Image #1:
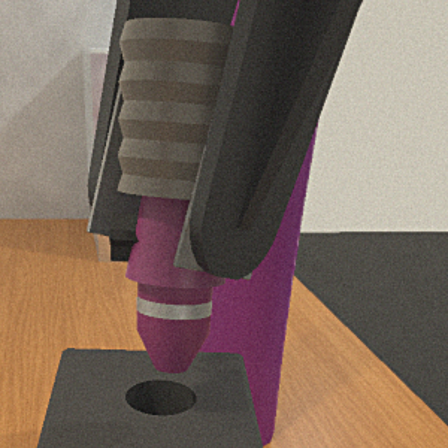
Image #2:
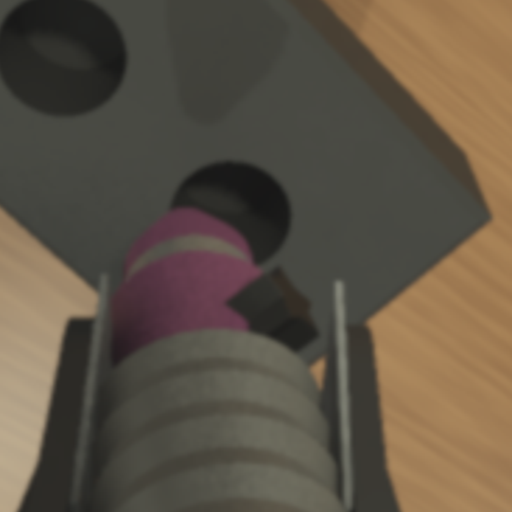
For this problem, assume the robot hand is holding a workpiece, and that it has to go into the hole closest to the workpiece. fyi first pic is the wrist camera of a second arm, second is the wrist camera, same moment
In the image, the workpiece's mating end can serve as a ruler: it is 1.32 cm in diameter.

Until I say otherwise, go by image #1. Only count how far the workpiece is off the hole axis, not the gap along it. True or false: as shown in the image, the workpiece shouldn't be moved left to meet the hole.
False

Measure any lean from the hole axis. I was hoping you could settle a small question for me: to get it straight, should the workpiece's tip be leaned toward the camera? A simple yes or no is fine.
No

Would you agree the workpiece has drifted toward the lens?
Yes

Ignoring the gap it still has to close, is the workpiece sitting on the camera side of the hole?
Yes
